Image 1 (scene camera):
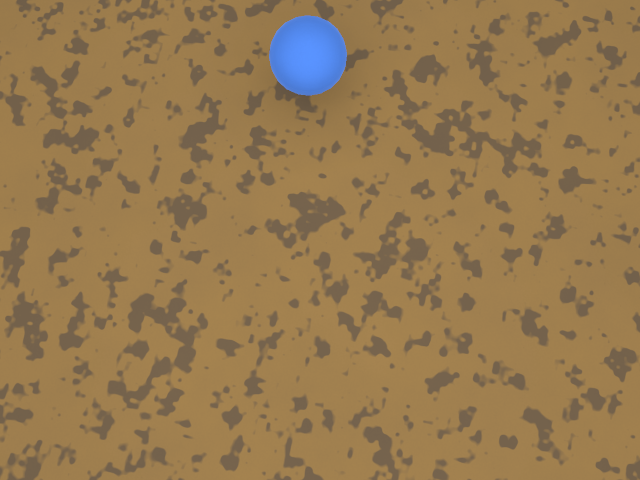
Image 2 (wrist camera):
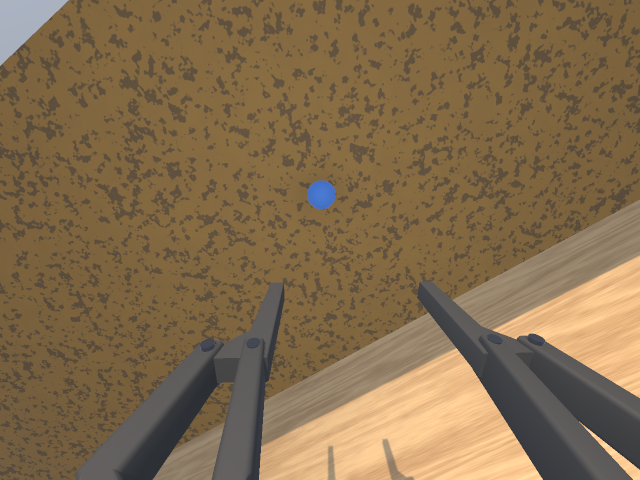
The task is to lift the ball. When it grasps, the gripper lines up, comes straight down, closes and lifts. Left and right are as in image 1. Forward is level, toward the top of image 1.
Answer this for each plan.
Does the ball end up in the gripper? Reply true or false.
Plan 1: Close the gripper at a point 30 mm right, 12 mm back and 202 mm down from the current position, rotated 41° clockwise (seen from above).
true
